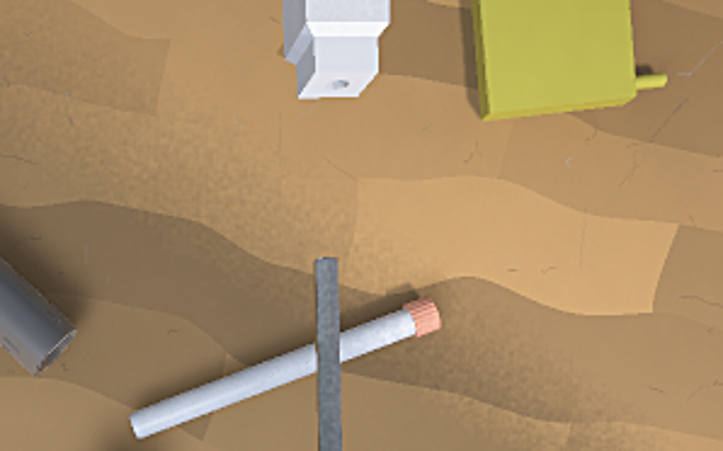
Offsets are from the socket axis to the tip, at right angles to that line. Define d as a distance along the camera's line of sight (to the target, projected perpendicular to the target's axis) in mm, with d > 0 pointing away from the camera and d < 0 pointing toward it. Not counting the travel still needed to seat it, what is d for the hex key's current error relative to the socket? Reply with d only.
-9.8
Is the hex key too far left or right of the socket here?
left
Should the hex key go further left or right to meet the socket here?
right
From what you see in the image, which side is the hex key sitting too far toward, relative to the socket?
The left
